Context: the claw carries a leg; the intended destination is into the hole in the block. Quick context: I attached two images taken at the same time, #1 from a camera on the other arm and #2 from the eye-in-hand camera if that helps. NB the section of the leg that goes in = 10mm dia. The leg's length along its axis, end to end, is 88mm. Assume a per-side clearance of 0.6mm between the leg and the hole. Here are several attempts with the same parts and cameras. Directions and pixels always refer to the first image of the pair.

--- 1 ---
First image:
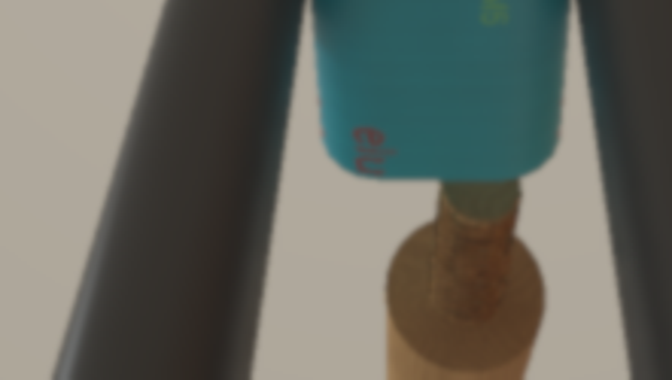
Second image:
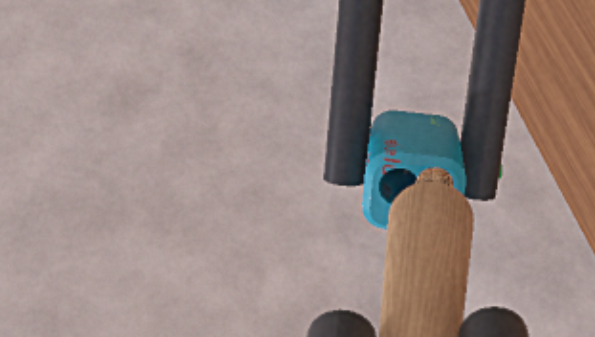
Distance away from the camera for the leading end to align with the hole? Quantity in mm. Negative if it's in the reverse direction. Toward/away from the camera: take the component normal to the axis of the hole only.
4.5
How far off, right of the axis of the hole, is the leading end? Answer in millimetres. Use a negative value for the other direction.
9.0
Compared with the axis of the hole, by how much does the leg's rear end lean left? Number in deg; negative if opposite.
4
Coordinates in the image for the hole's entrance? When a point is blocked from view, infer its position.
[404, 121]
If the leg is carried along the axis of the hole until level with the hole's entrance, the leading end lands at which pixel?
[482, 155]

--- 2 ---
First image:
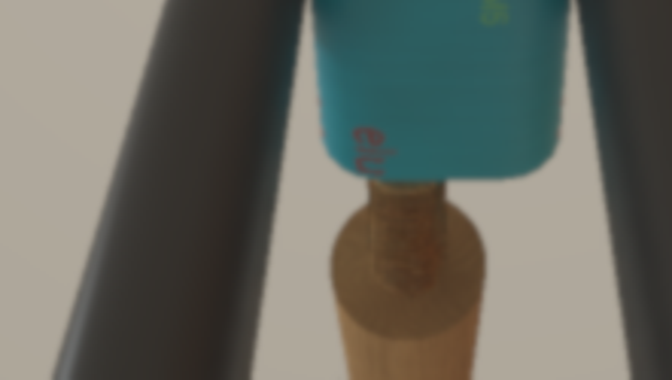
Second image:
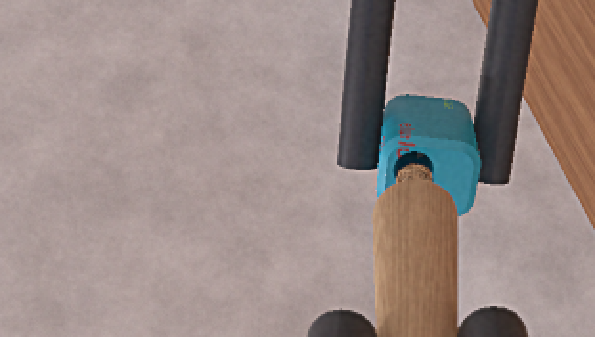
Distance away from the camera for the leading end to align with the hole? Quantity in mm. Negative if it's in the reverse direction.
0.1
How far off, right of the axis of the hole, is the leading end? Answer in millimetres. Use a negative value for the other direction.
0.1
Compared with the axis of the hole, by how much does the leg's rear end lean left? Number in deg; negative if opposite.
0
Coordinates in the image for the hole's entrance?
[404, 121]
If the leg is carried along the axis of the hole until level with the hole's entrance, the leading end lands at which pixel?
[405, 122]

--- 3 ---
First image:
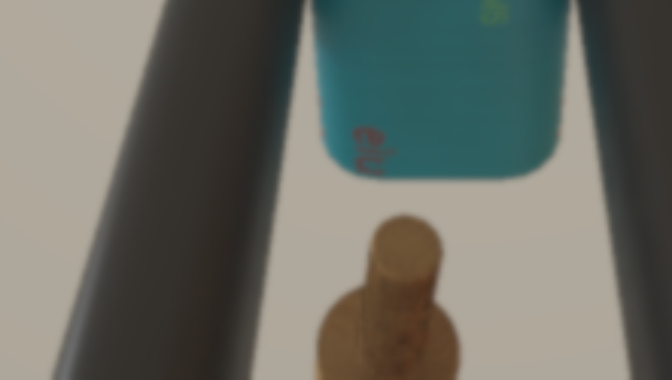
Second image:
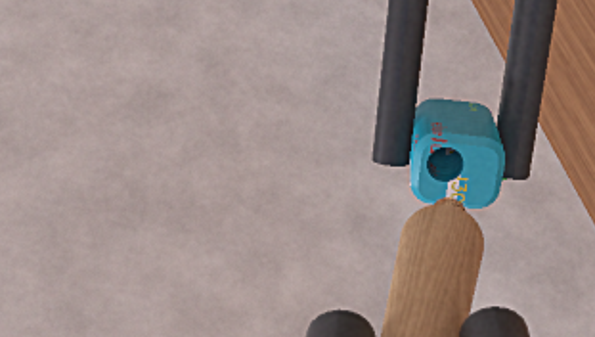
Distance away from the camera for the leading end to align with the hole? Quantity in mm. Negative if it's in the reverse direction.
-2.7
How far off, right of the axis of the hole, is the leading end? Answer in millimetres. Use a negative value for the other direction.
0.0
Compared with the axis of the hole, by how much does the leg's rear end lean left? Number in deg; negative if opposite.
8
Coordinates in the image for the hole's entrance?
[404, 121]
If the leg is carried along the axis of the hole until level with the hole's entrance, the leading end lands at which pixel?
[403, 101]

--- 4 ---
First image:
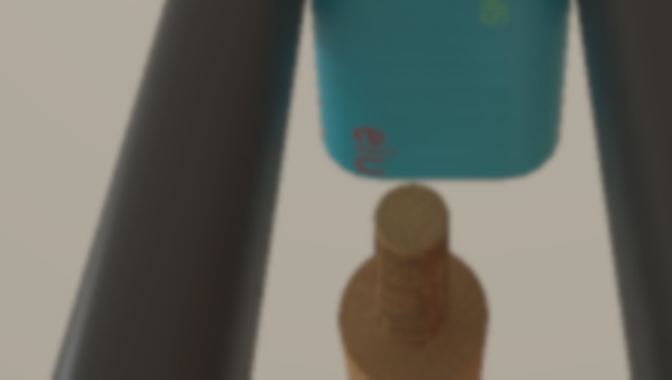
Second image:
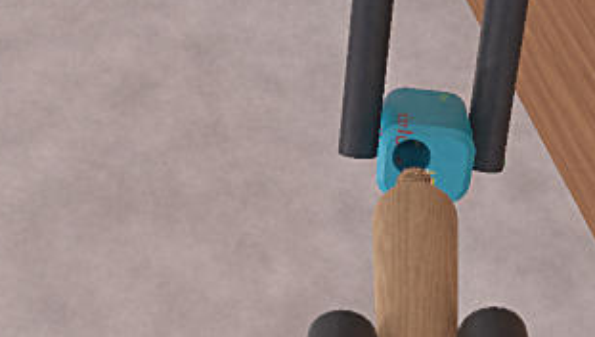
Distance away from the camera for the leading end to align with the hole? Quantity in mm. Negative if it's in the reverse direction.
0.1
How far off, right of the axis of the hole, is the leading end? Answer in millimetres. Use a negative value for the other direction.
0.6
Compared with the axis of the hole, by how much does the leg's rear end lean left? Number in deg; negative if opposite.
0
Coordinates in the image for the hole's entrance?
[404, 121]
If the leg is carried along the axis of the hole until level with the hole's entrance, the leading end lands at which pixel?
[409, 121]

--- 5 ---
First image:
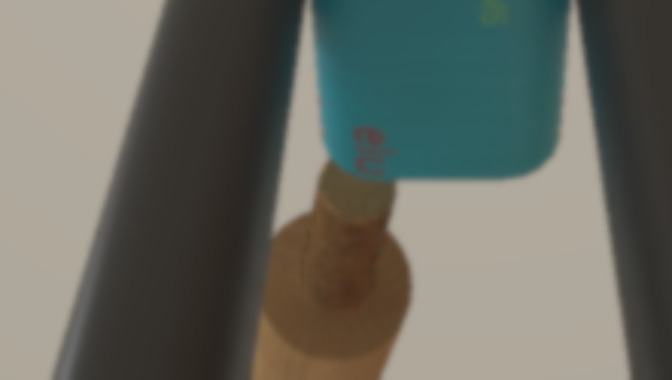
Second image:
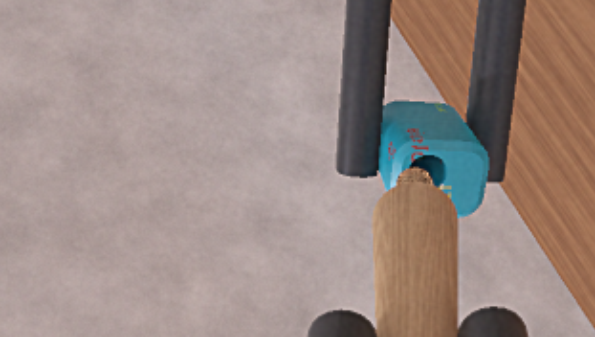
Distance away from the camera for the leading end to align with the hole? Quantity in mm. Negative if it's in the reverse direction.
0.6
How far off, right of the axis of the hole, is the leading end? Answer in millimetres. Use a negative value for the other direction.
-5.8
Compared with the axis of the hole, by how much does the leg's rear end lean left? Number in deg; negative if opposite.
10
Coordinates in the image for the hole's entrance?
[404, 121]
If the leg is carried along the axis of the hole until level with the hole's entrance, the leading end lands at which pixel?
[355, 129]
